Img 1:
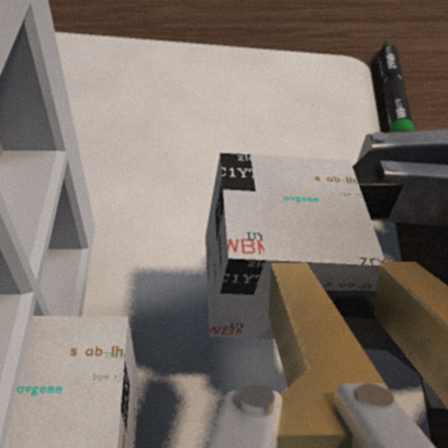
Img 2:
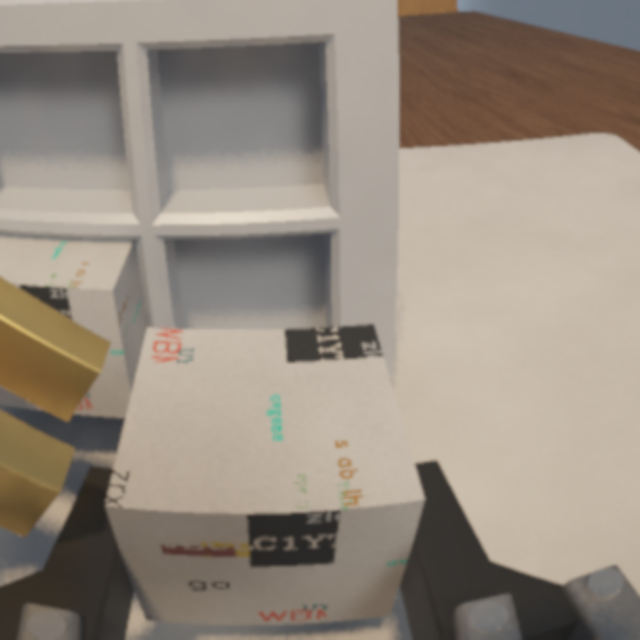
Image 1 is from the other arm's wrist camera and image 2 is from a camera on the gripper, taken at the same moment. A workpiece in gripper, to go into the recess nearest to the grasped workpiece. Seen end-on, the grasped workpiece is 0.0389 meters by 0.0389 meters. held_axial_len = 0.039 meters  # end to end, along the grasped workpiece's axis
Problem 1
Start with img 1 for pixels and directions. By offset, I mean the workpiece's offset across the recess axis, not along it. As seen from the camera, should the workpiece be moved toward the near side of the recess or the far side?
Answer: far

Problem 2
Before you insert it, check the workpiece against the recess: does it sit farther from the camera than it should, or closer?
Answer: Closer

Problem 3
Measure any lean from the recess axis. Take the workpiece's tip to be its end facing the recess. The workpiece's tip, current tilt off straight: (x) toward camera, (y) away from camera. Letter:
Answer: x

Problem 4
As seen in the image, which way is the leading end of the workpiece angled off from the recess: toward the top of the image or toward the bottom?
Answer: top

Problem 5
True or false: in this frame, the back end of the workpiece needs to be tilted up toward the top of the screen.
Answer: True

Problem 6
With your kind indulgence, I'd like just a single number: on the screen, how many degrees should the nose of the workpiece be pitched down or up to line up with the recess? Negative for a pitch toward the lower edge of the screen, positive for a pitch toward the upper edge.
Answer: -3°

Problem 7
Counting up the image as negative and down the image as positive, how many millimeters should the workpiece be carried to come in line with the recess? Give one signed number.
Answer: +5.6 mm
